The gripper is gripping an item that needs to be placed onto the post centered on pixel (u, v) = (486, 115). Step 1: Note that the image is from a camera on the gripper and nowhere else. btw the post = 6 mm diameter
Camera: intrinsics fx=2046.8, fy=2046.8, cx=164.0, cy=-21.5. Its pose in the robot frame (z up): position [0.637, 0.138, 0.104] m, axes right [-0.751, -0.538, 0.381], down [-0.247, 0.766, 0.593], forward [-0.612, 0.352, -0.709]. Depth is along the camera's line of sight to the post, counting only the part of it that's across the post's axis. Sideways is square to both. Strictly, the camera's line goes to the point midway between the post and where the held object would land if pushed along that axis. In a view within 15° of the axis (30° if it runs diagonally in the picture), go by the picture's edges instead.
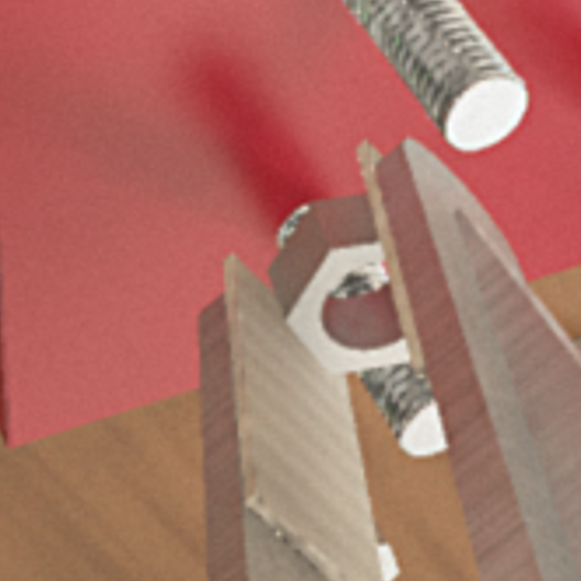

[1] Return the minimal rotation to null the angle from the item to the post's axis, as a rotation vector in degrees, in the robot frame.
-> [-1, -14, 0]
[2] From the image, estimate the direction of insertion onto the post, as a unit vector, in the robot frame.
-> [0.00, 0.00, -1.00]
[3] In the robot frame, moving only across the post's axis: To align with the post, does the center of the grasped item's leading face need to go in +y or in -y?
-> -y
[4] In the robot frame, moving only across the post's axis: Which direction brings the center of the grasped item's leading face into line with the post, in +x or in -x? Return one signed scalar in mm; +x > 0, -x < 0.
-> -3.6
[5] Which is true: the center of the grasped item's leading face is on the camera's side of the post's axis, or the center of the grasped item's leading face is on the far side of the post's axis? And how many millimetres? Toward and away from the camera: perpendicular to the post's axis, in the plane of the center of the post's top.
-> 1.8 mm to the far side
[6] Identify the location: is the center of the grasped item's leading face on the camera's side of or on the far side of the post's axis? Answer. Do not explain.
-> far side
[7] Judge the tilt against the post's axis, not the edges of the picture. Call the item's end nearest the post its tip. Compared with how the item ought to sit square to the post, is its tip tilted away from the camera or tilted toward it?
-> Away from the camera
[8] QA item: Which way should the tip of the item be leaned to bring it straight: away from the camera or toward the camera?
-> The tip should be leaned 13° toward the camera.
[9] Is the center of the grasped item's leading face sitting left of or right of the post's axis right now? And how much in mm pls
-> 11.7 mm left
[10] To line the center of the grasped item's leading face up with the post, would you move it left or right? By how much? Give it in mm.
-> 11.7 mm right
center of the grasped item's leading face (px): [352, 254]
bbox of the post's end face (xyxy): [445, 78, 527, 150]
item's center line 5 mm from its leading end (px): [375, 305]
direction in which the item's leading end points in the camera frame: [-0.20, -0.50, 0.84]
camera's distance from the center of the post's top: 12.8 cm
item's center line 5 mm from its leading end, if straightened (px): [389, 311]
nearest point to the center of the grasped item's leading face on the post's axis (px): [498, 130]
